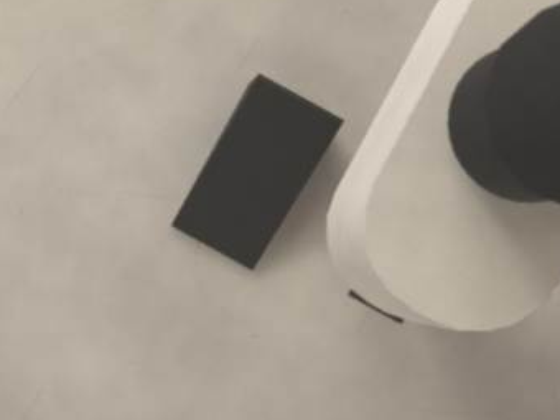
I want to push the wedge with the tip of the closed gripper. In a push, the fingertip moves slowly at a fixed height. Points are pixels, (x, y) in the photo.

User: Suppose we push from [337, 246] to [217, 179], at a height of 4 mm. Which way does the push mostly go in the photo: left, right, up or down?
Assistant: left

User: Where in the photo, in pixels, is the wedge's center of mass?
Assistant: [264, 154]

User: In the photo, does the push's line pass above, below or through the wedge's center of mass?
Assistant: Below it

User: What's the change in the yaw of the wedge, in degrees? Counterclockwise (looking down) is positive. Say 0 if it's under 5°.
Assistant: -47
